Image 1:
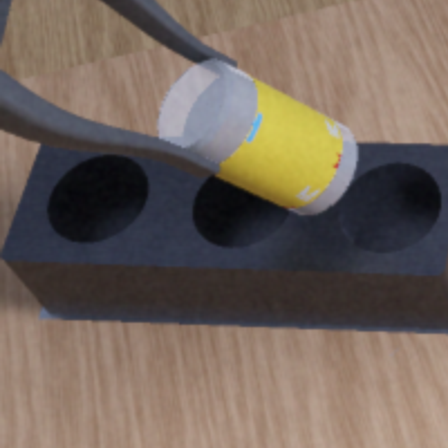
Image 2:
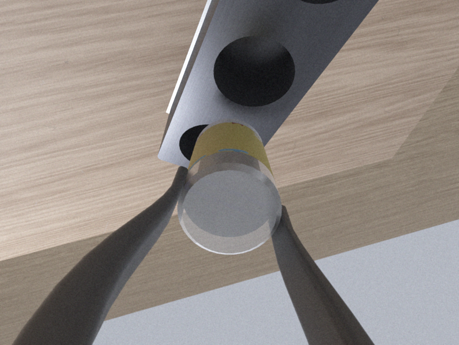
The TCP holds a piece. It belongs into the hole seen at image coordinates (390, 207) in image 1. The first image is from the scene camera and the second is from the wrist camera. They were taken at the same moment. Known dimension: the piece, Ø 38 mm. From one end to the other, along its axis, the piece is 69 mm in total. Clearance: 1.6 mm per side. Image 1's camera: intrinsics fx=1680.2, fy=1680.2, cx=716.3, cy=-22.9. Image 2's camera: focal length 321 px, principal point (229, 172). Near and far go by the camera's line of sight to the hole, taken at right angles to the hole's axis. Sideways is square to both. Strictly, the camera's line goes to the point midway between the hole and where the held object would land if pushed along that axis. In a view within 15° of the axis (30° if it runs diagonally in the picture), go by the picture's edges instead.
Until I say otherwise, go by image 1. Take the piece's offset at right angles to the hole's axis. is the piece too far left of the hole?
yes

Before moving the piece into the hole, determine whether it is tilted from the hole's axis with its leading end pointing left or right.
Right

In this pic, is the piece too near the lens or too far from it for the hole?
Too far

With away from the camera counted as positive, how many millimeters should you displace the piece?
-15.8 mm
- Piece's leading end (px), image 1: (323, 170)
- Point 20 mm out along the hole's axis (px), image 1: (379, 181)
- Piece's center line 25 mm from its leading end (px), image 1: (278, 148)
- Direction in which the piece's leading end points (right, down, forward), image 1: [0.52, 0.43, 0.74]
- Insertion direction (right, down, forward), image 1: [0.06, 0.60, 0.79]
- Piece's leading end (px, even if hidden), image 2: (229, 151)
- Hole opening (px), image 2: (210, 148)
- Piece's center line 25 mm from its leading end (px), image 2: (229, 168)
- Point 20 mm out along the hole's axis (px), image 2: (207, 172)
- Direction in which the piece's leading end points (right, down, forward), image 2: [0.00, -0.39, 0.92]
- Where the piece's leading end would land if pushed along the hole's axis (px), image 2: (231, 126)
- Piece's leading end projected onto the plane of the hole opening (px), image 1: (336, 196)
